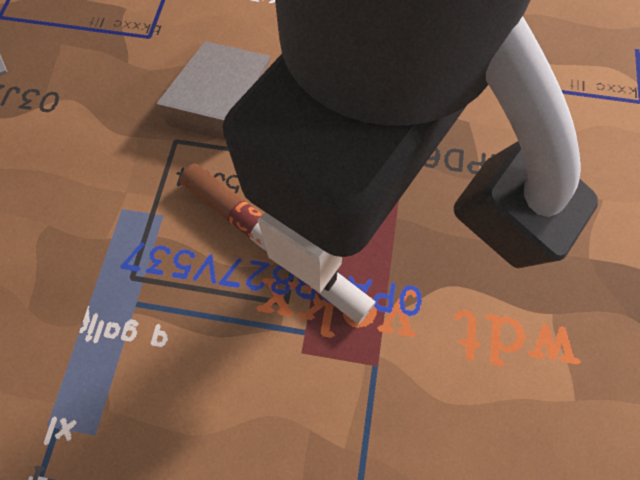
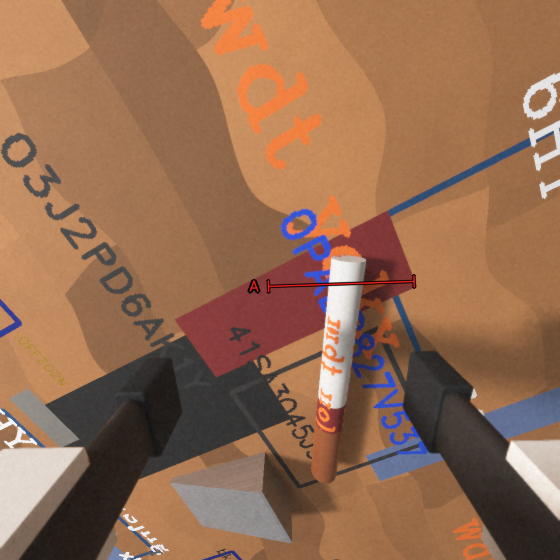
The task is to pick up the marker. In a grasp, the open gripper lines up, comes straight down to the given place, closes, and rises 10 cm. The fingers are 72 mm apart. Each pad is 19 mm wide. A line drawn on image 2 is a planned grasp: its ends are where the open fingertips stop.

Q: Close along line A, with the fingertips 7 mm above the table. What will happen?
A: It's held firmly, and lifts cleanly.

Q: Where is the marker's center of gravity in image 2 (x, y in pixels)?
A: [334, 381]
